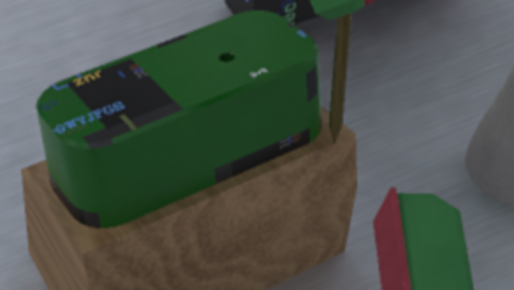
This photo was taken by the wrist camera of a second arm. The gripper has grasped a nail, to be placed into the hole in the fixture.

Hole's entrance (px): (227, 57)
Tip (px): (334, 143)
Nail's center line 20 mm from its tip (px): (342, 38)

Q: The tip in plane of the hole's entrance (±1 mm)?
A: Yes
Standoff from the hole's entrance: 0.2 mm
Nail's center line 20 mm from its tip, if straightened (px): (329, 49)
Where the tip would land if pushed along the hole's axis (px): (334, 144)
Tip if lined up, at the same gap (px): (226, 56)

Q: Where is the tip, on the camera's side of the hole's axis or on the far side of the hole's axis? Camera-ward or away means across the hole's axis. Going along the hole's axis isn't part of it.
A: Camera's side

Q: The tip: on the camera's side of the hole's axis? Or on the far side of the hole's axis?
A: Camera's side

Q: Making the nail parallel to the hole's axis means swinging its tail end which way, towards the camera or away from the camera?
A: Towards

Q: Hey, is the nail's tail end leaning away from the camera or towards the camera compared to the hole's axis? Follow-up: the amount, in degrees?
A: Away, 12°

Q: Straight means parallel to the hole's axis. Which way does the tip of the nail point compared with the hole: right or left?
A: Left

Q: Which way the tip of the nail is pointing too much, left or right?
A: It points too much to the left.
